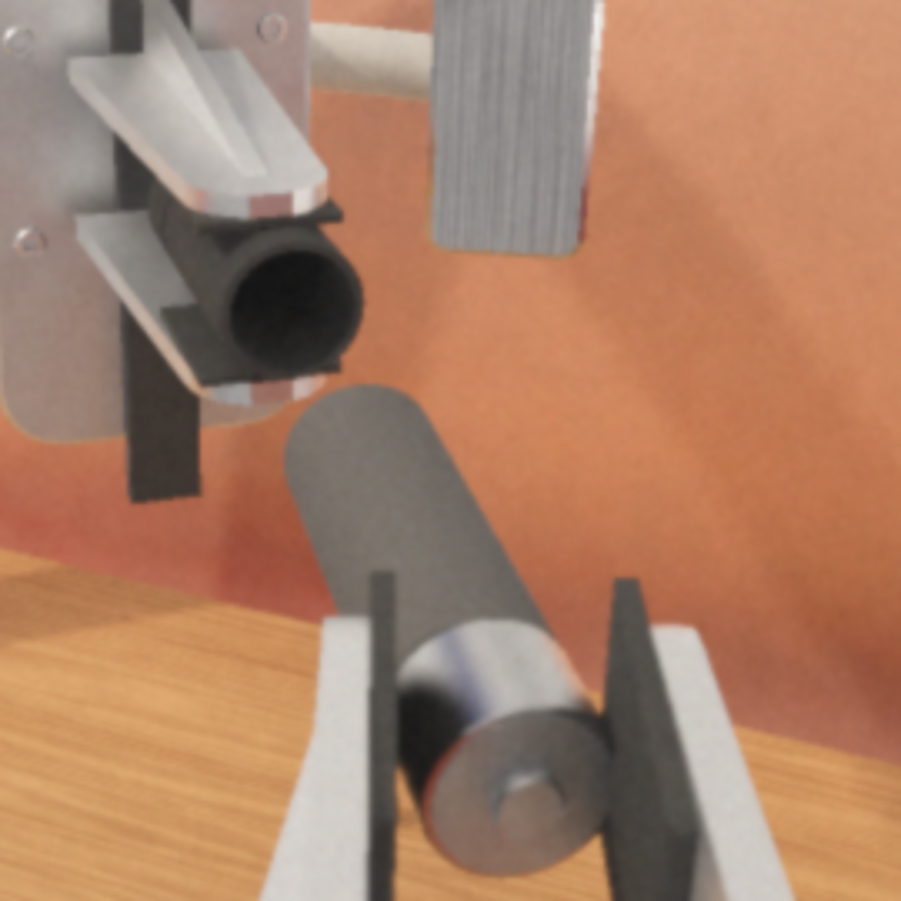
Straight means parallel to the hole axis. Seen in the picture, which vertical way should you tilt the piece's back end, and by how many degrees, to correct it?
Up, 2°
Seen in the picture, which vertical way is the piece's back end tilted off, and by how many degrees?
Down, 2°
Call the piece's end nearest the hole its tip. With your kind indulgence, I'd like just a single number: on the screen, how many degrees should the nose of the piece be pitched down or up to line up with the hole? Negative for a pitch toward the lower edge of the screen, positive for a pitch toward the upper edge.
-2°
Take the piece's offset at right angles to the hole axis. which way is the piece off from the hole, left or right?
left
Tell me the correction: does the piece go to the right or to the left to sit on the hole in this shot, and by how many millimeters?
To the right, 10 millimeters
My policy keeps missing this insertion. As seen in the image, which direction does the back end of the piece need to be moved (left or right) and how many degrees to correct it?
Right, 4 degrees
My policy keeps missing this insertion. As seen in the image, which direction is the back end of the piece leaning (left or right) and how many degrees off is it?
Left, 4 degrees
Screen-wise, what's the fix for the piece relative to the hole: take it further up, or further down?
Take it further down on the screen.
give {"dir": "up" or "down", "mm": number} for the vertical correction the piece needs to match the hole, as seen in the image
{"dir": "down", "mm": 10}
